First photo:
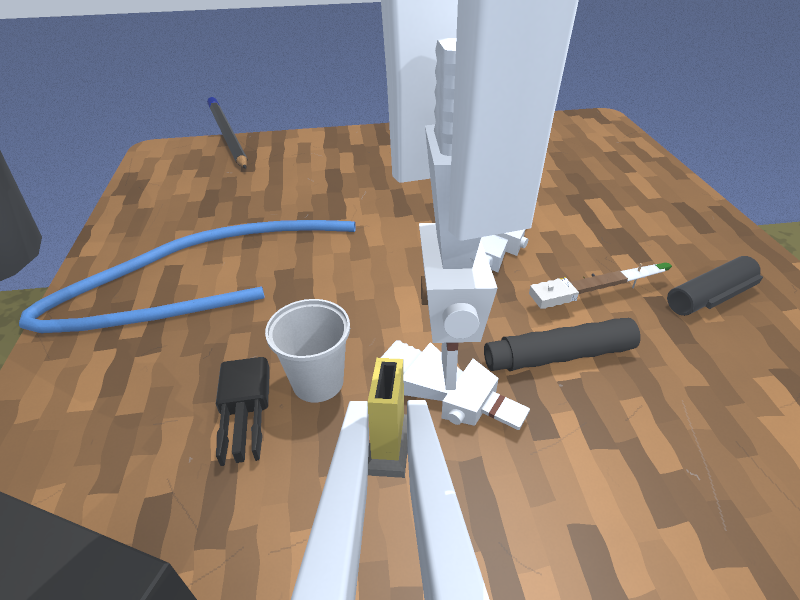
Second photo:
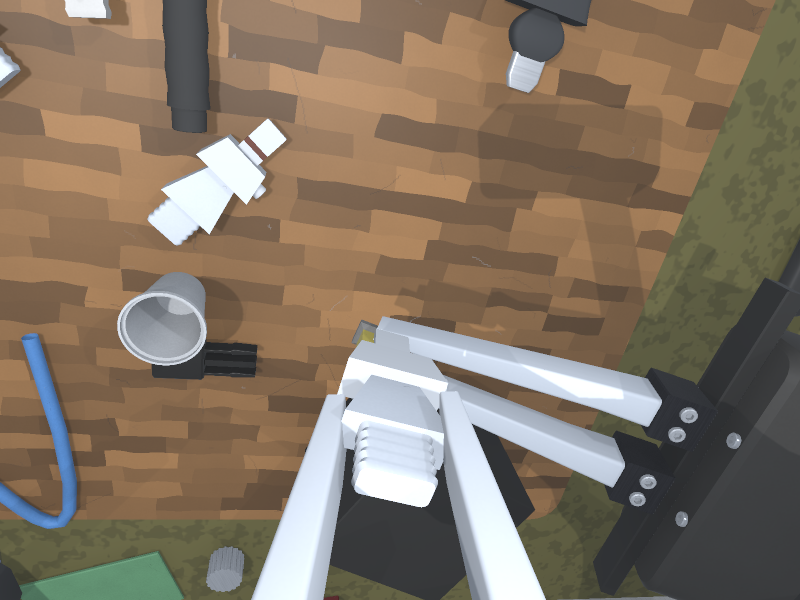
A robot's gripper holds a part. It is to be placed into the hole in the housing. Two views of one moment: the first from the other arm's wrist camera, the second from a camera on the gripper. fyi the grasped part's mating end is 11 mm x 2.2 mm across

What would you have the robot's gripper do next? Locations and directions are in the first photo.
Roll the part 6° clockwise, as seen from its back end. Move the part 14.0 mm left and 0.5 mm toward the camera. Then guide it straight in.

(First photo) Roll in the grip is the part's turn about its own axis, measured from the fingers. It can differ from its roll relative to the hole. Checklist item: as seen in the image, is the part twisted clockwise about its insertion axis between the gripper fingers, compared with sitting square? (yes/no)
Yes

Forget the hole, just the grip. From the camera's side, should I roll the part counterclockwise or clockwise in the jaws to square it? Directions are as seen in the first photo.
counterclockwise

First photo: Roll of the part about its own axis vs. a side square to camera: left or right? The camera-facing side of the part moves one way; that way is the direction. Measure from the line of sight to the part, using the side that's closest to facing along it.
right
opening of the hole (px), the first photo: (386, 379)
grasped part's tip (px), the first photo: (448, 374)
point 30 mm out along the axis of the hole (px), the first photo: (381, 263)
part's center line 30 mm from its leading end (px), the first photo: (453, 256)
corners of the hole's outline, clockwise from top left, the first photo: (383, 363), (394, 363), (389, 397), (377, 396)
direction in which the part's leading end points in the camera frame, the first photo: [0.02, 0.84, 0.54]
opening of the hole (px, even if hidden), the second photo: (378, 369)
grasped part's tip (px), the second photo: (391, 335)
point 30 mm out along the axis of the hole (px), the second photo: (377, 424)
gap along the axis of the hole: 1.3 mm
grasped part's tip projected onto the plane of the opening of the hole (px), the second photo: (391, 333)
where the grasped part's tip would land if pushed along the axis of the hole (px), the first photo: (448, 378)
